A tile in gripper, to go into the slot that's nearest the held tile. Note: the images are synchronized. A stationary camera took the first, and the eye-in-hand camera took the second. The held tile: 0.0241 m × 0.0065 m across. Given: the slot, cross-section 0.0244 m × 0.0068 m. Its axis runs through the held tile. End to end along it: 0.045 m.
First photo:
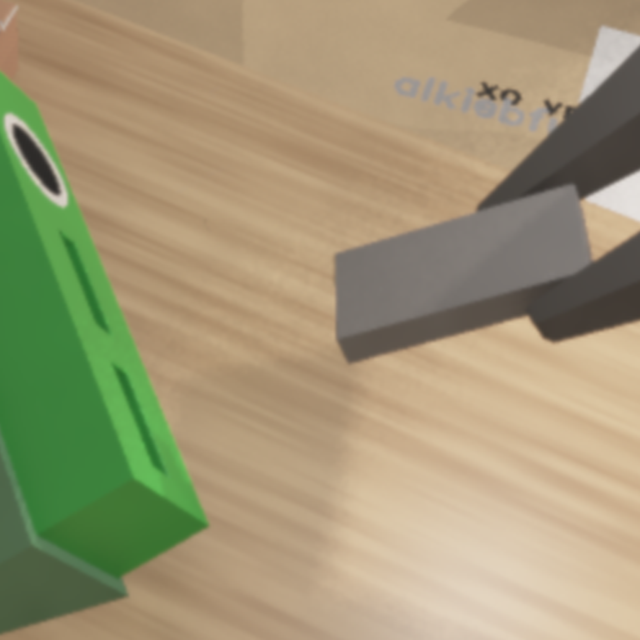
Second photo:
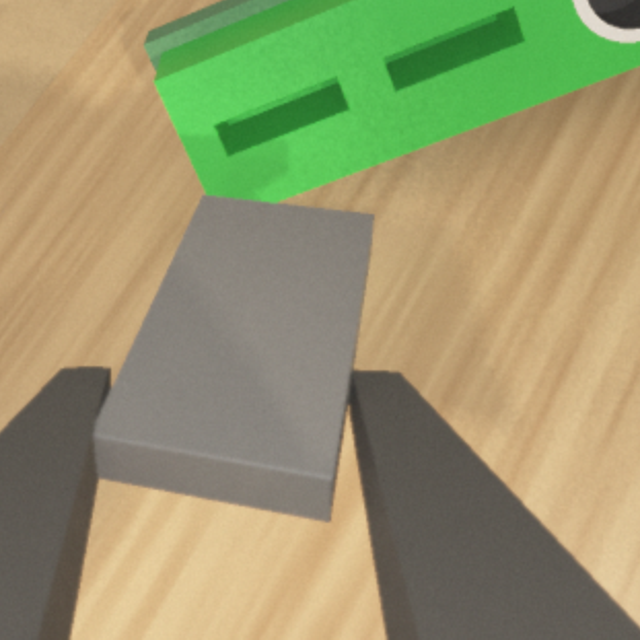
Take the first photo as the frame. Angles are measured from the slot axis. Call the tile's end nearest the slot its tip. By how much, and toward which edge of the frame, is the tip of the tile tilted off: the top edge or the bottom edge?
15° toward the top edge
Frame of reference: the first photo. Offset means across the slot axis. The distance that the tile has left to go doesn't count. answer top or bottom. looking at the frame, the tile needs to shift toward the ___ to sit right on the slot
top
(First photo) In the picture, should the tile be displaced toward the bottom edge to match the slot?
No
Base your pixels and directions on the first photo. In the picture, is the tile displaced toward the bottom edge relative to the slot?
Yes
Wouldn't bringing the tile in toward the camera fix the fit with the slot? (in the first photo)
No
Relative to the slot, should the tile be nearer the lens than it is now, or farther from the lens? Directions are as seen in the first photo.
Farther
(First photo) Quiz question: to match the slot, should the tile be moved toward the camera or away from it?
Away from it
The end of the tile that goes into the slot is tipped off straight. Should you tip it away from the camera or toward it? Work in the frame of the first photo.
toward
